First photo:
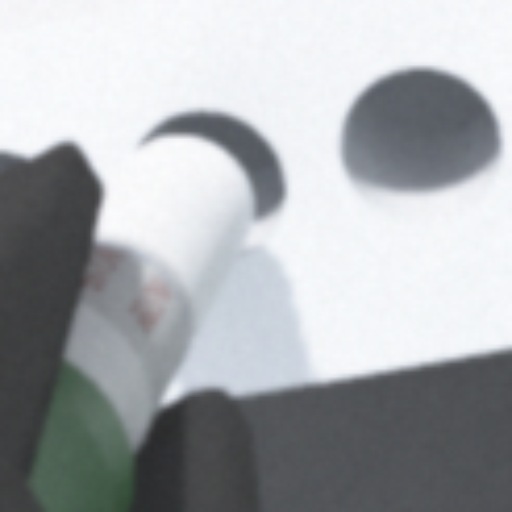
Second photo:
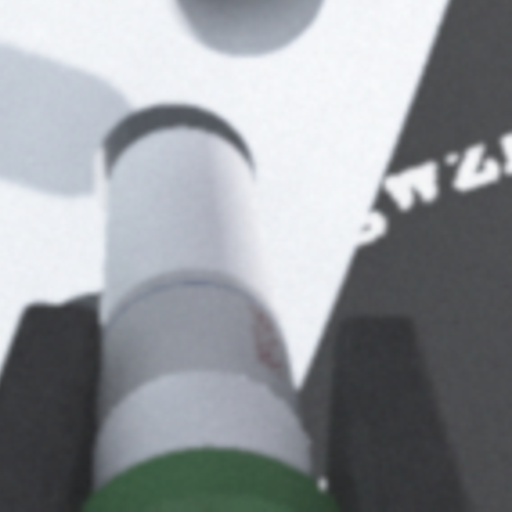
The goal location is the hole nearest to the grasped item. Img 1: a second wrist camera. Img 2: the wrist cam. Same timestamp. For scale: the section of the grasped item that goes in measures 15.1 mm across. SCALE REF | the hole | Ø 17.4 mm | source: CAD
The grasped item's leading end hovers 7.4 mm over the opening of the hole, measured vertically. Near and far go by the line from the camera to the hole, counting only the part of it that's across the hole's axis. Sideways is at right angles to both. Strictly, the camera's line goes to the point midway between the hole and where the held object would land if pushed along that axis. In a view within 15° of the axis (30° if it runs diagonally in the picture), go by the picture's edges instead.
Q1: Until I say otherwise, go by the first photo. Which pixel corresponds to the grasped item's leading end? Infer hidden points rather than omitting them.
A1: [183, 205]
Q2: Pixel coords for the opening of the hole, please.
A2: [206, 187]
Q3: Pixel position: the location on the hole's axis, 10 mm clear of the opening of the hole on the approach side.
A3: [192, 216]
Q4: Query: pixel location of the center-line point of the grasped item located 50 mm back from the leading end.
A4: [72, 366]
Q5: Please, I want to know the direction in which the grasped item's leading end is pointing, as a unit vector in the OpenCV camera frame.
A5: [0.07, -0.11, 0.99]
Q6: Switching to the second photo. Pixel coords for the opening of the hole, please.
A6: [174, 178]
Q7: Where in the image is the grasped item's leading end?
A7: [180, 193]
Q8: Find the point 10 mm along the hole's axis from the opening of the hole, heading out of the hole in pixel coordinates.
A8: [170, 211]
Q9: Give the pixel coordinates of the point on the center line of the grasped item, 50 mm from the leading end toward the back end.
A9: [198, 422]
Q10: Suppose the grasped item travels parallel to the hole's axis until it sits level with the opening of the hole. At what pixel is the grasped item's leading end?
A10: [183, 169]
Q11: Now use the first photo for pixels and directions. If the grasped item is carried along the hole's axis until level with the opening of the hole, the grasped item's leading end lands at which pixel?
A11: [194, 184]
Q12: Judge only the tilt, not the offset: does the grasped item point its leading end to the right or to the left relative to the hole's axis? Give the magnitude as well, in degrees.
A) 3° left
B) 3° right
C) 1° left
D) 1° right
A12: B
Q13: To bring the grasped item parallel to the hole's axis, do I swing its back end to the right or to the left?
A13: Right
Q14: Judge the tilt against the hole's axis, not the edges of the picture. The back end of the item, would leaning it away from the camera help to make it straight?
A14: Yes
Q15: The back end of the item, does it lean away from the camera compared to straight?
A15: No
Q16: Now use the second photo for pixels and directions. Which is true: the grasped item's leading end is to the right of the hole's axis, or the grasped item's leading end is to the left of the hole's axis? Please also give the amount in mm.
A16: Right, 0.8 mm
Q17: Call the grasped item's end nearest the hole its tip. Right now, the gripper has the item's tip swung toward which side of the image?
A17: Left
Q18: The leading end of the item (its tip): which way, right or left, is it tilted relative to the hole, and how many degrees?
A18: Left, 4°
